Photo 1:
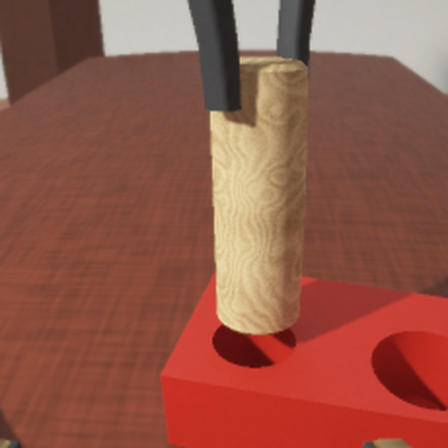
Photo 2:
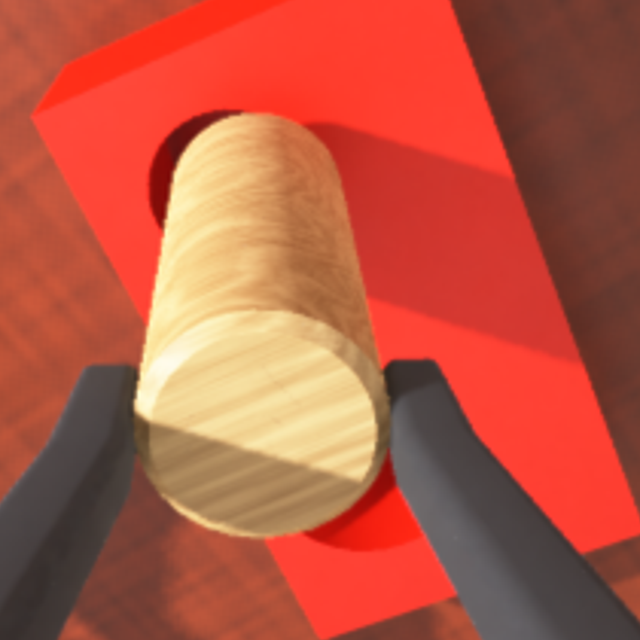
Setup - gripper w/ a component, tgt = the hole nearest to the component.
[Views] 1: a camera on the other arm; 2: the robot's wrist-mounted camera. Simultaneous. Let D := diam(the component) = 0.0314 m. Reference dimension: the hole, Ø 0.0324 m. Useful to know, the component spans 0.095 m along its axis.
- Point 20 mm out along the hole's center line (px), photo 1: (255, 296)
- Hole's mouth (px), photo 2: (231, 191)

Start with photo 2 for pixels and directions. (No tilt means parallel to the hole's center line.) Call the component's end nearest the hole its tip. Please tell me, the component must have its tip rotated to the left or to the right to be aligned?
To the right.

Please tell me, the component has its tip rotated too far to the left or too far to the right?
Too far to the left.
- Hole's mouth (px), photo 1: (254, 340)
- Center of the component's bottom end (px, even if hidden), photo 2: (257, 194)
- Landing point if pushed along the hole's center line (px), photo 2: (258, 181)
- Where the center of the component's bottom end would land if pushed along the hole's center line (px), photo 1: (257, 331)
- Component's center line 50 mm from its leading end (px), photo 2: (259, 296)
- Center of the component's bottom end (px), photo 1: (258, 315)

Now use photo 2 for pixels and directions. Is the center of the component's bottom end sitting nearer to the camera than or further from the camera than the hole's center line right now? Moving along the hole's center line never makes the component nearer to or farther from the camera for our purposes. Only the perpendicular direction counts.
Nearer
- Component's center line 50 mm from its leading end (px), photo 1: (259, 191)
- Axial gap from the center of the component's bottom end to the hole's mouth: 0.76 cm
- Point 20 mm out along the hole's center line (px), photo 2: (224, 230)

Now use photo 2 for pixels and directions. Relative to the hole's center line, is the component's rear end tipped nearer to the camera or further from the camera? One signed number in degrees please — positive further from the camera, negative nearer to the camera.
-3
